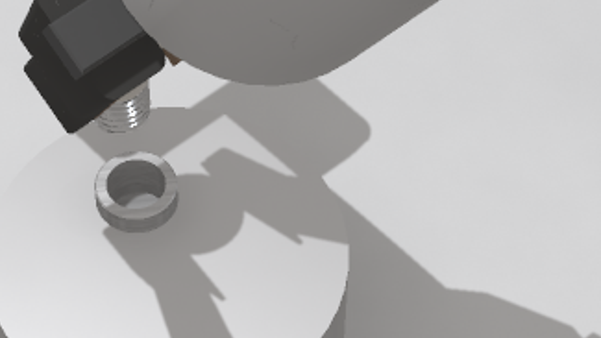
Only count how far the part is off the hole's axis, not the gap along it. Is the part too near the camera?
Yes
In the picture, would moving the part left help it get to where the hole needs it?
No
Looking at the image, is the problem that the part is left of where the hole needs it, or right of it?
It's left of it.
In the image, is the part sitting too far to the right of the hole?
No
